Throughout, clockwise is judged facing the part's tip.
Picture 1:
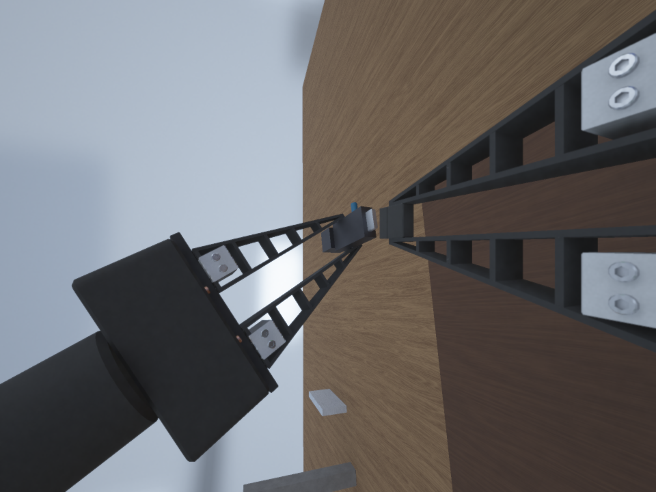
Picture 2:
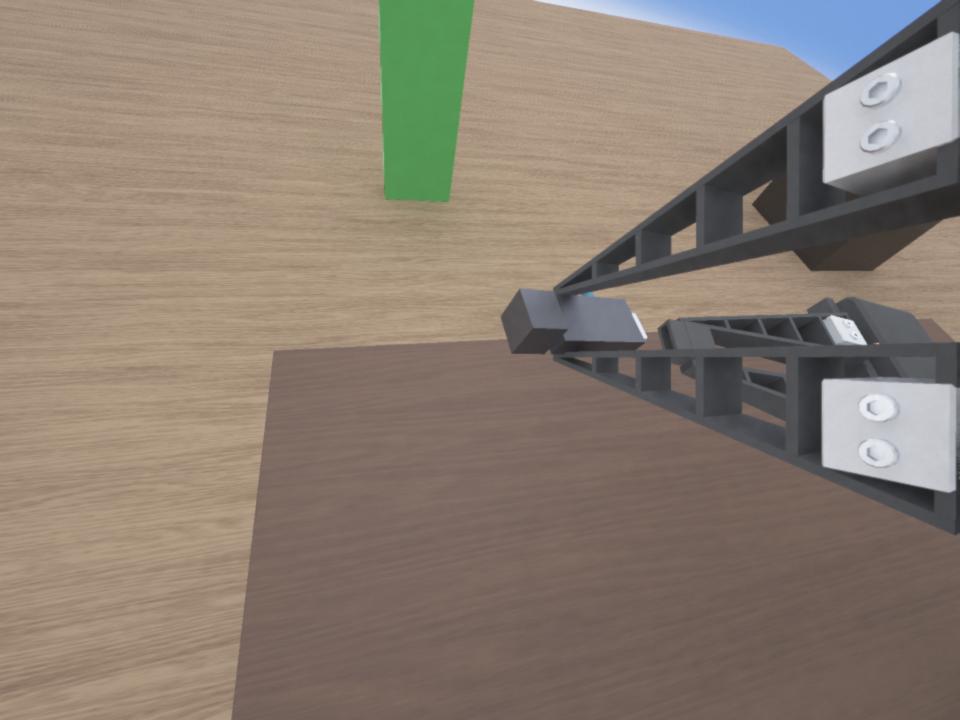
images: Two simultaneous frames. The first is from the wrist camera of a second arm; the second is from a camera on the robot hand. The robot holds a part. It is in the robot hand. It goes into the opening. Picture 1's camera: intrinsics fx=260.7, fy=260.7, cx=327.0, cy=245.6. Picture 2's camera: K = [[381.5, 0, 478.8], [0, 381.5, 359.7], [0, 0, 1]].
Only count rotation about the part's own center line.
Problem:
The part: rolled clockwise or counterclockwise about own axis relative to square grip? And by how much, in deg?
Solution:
clockwise, 30.8°

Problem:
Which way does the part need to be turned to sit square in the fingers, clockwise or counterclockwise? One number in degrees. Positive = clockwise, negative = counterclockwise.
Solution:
-30.8
